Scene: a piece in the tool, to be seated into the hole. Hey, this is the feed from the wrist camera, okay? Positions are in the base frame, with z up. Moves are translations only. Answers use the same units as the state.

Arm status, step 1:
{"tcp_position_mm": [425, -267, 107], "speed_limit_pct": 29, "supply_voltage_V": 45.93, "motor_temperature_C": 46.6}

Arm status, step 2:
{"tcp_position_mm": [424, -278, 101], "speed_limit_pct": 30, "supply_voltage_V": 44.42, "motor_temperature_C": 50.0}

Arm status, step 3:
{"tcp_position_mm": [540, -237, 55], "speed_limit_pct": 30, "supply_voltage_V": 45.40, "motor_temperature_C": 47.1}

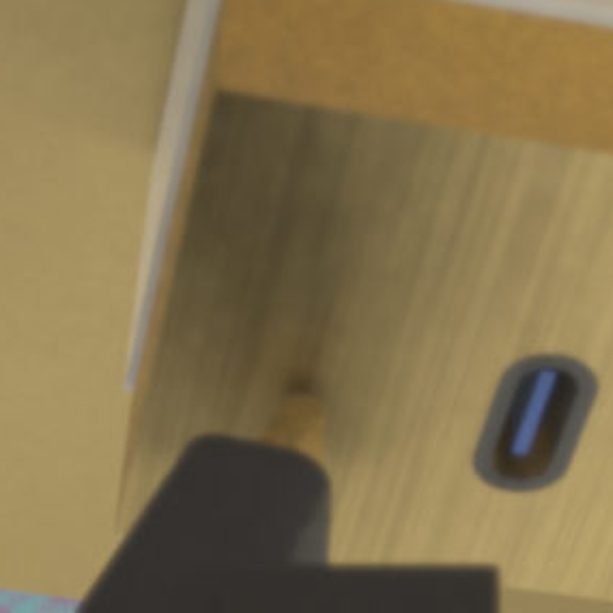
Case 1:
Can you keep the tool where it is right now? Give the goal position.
[540, -237, 55]
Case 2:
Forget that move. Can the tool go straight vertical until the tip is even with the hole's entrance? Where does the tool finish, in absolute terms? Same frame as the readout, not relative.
[540, -237, 54]
